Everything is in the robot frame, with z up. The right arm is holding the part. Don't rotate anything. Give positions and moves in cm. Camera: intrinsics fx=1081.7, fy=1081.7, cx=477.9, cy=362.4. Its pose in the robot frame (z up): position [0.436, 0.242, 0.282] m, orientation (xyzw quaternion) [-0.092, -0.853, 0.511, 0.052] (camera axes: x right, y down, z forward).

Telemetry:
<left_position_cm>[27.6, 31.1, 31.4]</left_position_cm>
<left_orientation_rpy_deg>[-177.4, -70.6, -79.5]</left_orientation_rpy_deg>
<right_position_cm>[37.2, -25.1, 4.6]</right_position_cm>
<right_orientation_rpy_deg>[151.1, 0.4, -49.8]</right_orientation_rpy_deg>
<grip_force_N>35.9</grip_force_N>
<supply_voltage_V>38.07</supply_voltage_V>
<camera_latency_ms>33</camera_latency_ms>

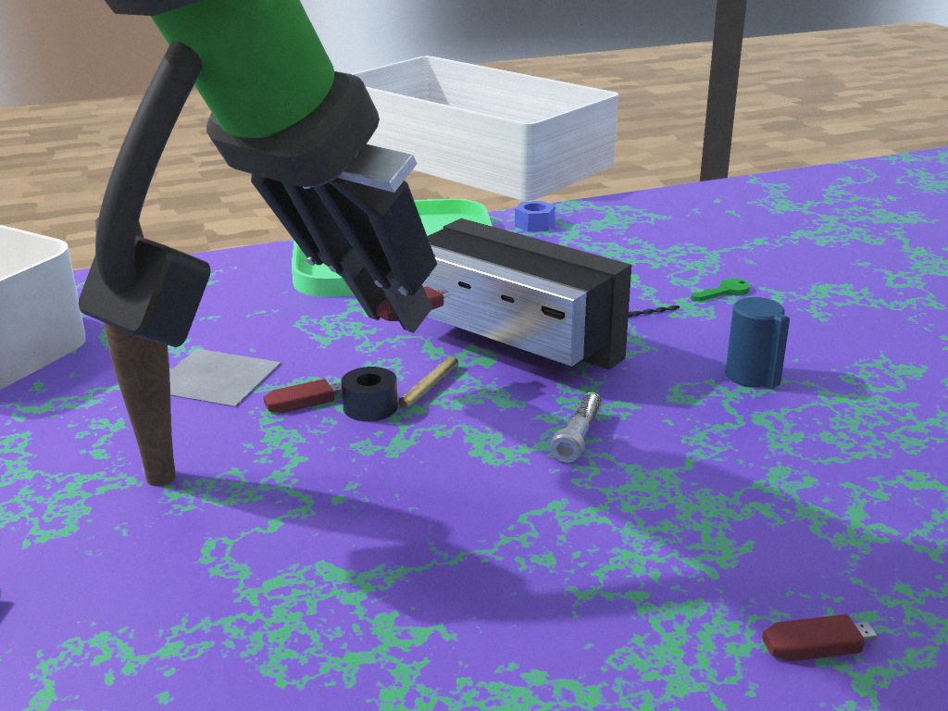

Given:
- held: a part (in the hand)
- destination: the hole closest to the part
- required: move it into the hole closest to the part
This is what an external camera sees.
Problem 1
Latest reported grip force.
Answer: 35.9 N
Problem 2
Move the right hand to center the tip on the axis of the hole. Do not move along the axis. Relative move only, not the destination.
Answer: [0.2, -0.2, -0.4]
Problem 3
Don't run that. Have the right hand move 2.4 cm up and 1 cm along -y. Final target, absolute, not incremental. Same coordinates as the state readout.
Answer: [37.2, -26.1, 7.0]
